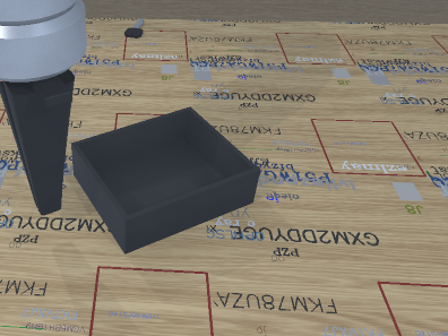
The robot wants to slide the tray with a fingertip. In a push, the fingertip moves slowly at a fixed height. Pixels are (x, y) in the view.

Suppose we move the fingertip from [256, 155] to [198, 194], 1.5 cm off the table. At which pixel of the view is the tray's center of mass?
[160, 177]

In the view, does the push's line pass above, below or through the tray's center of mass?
Below it

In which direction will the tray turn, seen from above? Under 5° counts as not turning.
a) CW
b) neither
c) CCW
a
